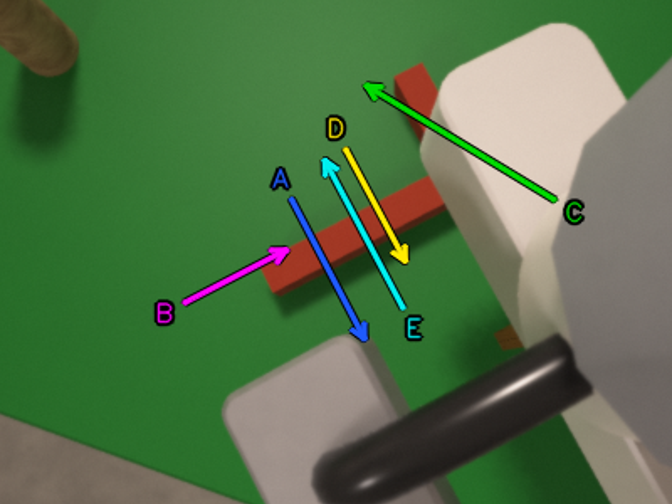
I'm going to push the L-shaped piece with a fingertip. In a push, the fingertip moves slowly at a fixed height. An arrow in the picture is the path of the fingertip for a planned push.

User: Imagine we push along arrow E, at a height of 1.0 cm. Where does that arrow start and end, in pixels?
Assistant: From (402, 307) to (324, 160)

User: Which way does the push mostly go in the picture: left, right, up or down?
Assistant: up

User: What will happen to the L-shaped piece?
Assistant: It slides, and turns clockwise by about 45° (seen from above).
